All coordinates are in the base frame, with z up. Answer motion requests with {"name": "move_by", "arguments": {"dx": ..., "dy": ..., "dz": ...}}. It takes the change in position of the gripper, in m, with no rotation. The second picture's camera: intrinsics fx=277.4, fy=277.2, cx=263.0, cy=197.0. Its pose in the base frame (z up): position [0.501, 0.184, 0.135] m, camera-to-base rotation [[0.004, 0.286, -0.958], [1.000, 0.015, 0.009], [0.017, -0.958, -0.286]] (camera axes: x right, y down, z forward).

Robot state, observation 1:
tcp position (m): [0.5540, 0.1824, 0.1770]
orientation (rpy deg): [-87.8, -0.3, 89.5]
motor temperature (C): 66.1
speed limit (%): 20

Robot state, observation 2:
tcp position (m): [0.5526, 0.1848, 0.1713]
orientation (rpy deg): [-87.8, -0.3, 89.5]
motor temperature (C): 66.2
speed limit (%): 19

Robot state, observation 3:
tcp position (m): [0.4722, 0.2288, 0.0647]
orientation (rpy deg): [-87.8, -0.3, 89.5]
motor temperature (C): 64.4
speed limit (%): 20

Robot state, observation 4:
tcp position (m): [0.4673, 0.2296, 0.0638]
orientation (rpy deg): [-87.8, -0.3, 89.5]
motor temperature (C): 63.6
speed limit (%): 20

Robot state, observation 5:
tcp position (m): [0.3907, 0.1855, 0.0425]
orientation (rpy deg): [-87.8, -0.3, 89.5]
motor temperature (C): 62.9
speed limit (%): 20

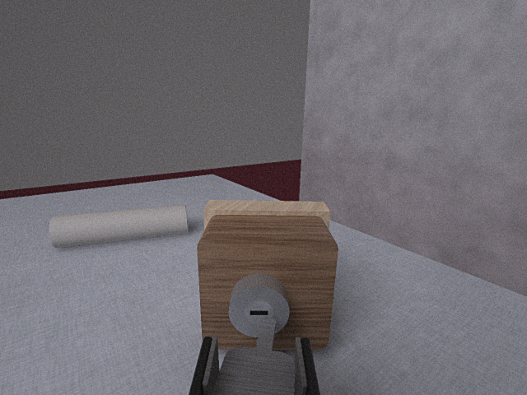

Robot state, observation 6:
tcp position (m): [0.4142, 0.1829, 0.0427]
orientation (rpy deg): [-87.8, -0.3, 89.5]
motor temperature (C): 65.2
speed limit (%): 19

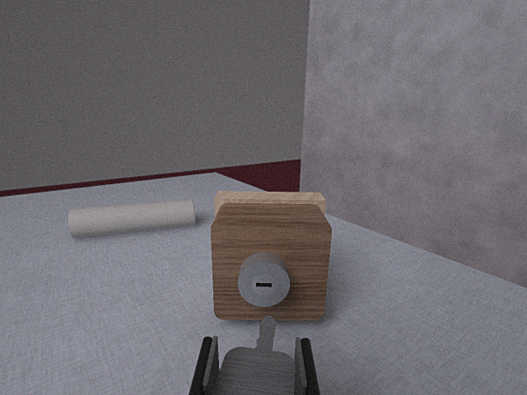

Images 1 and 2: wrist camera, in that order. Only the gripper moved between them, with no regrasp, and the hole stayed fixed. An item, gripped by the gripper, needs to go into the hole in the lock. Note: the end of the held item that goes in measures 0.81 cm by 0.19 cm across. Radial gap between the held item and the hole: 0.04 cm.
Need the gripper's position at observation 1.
[0.5540, 0.1824, 0.1770]
